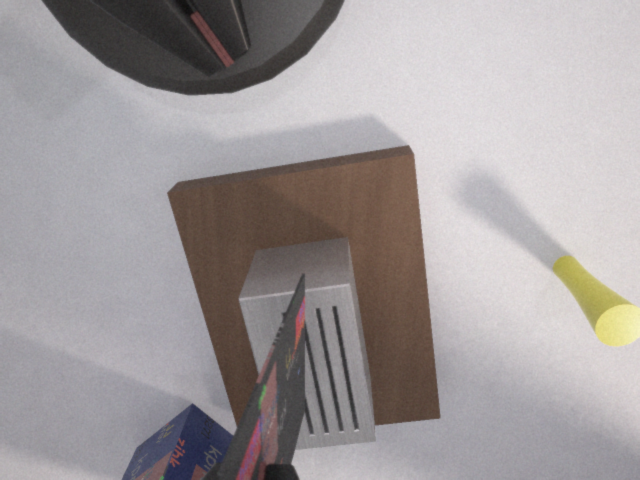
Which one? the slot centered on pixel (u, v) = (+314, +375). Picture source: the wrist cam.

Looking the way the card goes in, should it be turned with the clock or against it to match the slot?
Against it
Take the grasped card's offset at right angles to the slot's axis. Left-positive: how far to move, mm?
-4.7 mm
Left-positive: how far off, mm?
4.7 mm
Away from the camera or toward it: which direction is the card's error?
Toward the camera.
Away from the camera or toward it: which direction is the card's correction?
Away from the camera.
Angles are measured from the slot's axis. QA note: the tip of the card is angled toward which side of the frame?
Right
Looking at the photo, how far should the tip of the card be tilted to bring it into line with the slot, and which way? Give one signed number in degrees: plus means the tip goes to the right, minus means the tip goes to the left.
-6°
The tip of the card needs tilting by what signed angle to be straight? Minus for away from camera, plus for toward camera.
+2°
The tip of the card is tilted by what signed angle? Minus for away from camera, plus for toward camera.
-2°
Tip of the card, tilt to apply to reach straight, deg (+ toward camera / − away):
2°
